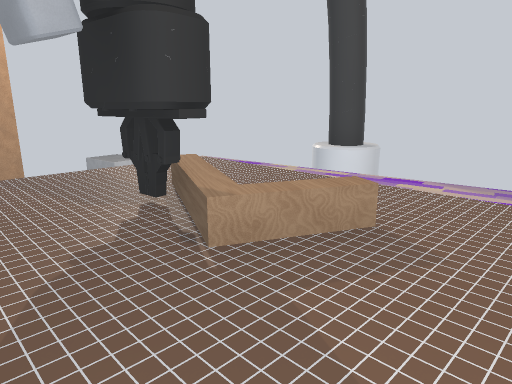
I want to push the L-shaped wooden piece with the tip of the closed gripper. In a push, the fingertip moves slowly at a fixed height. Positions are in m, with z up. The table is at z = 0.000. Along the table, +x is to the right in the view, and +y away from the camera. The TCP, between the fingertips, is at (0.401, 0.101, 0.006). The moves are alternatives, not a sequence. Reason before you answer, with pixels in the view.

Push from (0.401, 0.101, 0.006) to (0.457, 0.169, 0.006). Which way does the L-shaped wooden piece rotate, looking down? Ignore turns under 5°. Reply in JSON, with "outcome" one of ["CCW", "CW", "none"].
Center of mass: (230, 192)
Path: (153, 194) to (232, 176)
Looking along the push, its line passes 0.062 m left of the center of mass.
Pushing on the left turns it clockwise.
Answer: {"outcome": "CW"}

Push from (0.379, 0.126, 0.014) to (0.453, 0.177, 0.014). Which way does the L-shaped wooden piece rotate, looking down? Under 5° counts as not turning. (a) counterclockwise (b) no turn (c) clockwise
Center of mass: (230, 192)
Path: (134, 177) to (228, 166)
Looking along the push, its line passes 0.087 m left of the center of mass.
Pushing on the left turns it clockwise.
Answer: c
